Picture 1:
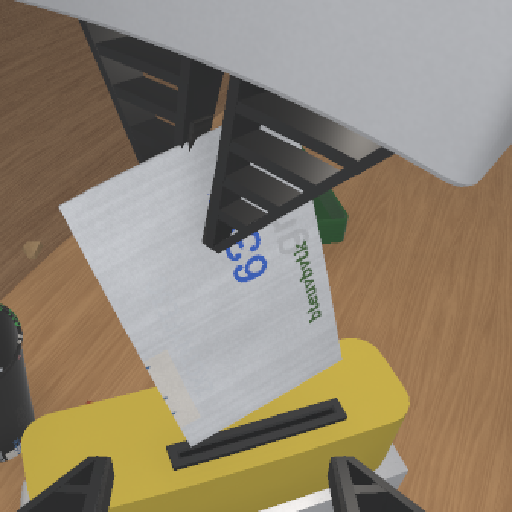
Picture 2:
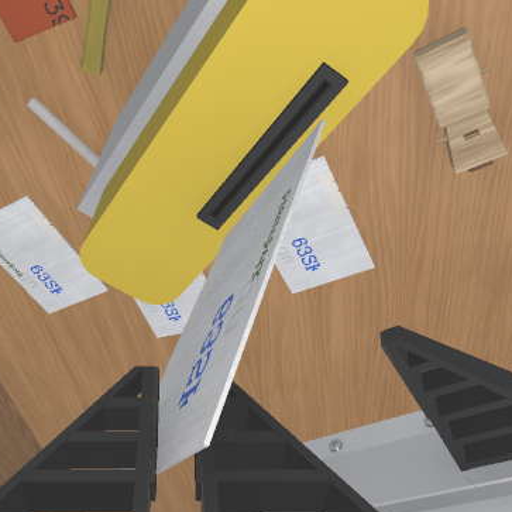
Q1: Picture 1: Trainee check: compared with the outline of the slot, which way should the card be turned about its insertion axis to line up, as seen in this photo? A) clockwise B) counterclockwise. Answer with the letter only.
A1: A
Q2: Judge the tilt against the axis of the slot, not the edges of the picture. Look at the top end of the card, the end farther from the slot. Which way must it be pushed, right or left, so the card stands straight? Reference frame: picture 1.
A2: Right
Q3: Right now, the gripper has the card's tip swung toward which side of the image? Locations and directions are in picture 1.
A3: Right
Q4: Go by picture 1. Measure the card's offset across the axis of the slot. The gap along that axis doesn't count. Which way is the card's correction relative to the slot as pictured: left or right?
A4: Left
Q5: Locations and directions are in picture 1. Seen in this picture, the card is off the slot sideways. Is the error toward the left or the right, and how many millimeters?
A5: Toward the right, 1.1 mm
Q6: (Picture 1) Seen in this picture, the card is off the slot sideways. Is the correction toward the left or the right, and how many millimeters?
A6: Toward the left, 1.1 mm
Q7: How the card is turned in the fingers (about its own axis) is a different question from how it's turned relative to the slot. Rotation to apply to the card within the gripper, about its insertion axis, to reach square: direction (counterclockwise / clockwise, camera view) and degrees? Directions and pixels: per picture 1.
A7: counterclockwise, 23°
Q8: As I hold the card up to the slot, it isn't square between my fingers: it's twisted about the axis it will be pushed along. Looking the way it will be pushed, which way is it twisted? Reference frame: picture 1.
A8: Clockwise
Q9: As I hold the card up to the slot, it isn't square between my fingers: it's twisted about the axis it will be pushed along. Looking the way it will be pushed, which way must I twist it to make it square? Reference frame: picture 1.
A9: Counterclockwise
